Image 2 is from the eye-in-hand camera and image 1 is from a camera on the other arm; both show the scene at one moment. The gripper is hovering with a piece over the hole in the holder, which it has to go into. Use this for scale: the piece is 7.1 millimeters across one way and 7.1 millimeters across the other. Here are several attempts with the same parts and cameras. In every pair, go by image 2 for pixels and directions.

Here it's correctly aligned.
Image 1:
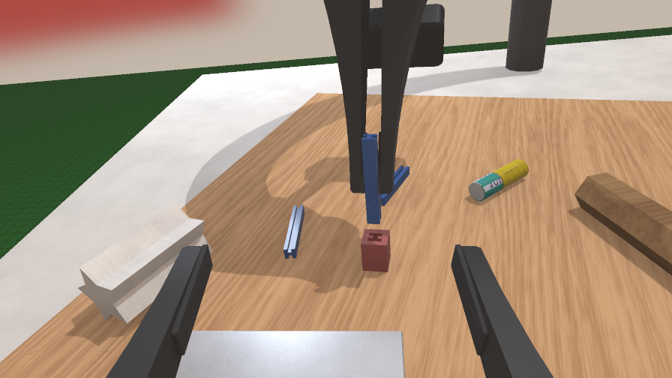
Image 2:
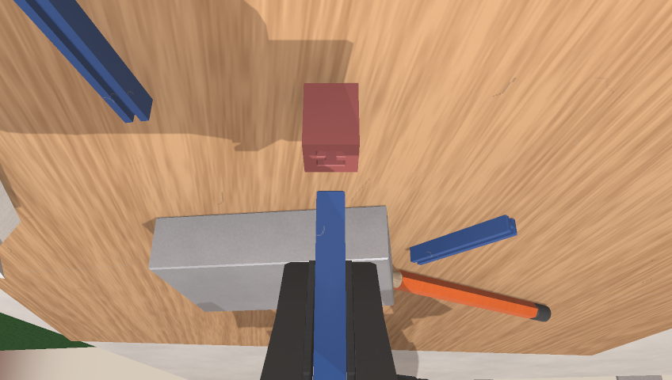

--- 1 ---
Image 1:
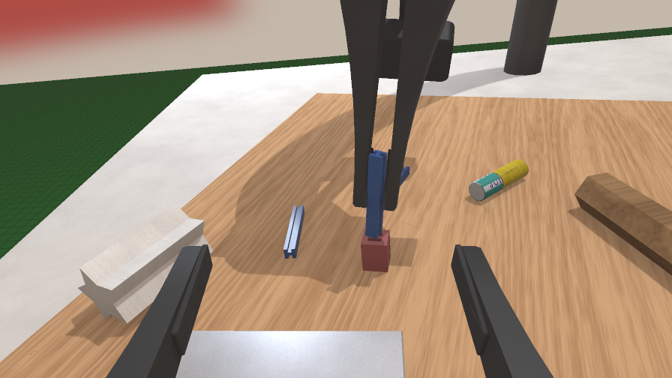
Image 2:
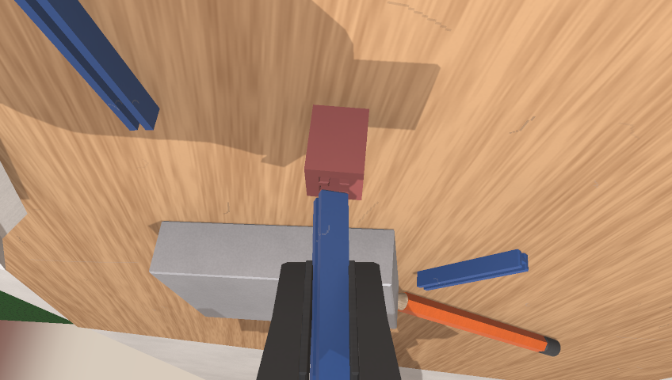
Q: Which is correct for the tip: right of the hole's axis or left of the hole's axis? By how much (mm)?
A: left, 0.6 mm
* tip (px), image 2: [330, 196]

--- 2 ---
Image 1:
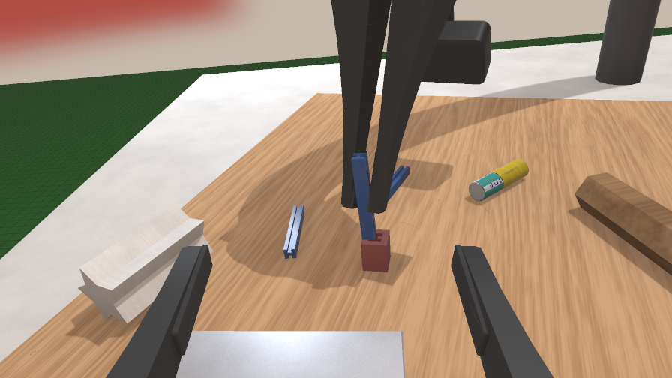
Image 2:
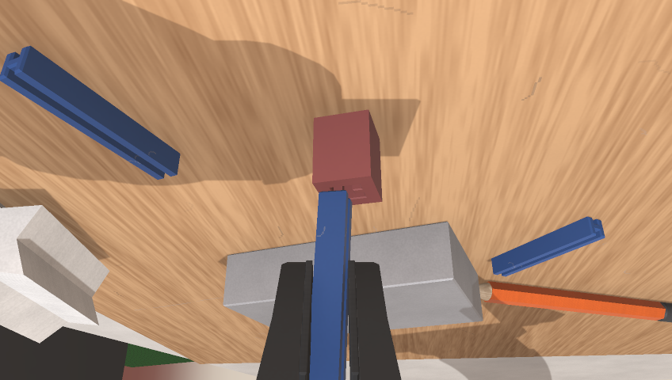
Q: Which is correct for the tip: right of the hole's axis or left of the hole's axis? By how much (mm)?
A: left, 3.2 mm
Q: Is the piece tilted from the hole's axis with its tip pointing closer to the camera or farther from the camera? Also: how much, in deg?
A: closer, 1°
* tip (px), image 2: [335, 195]

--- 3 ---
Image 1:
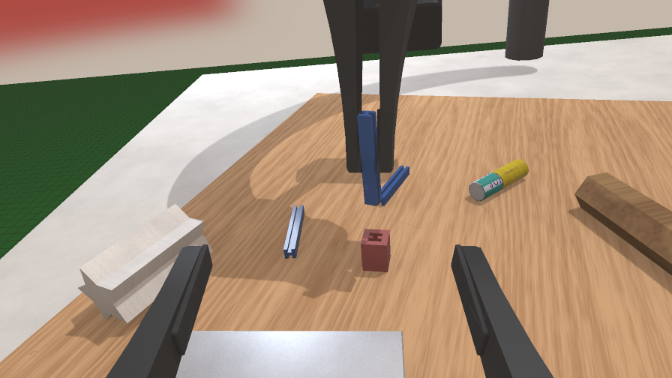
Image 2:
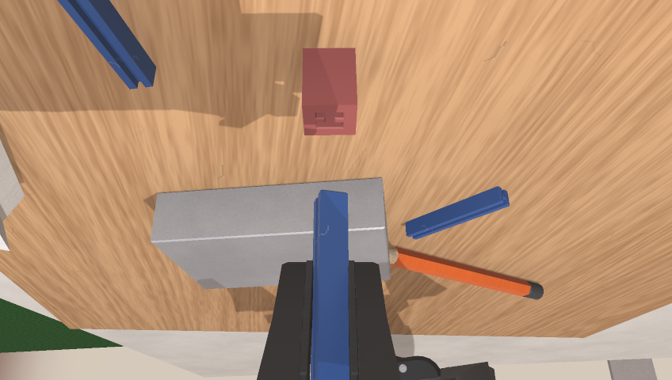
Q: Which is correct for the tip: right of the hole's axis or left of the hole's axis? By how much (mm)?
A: 0.0 mm
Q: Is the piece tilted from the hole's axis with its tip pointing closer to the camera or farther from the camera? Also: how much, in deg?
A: 0°
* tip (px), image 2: [330, 196]

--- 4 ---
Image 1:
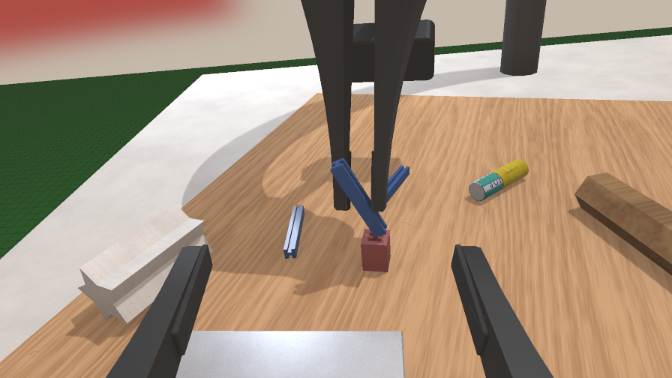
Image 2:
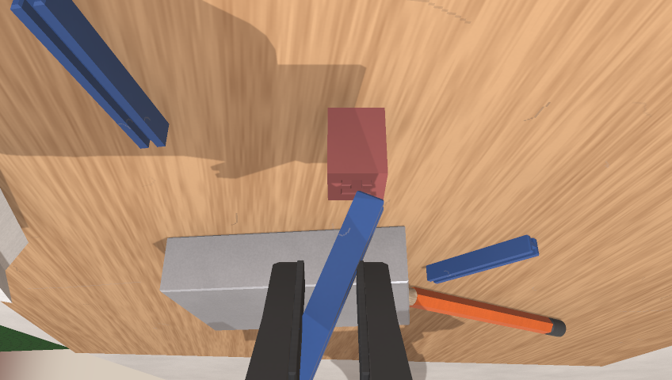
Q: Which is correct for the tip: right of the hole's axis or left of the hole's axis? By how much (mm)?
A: right, 3.6 mm
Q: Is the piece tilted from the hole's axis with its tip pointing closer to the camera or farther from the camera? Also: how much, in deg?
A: closer, 7°
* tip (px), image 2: [371, 199]

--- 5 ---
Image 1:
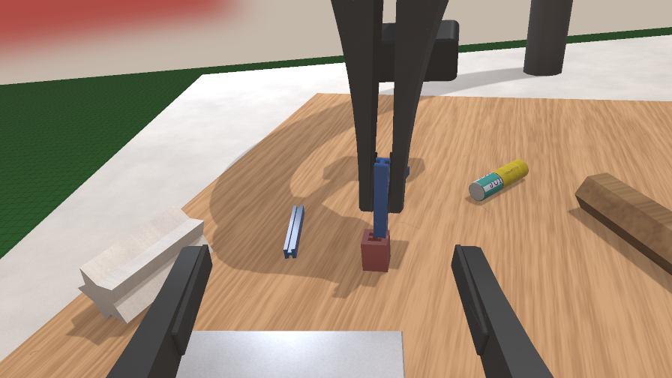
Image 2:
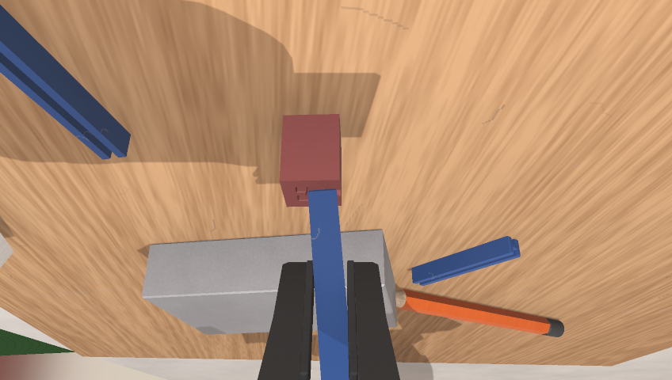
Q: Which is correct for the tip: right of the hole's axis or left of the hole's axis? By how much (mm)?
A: right, 2.6 mm
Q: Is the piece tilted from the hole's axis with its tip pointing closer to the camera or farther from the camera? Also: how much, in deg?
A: closer, 9°
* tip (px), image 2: [322, 193]
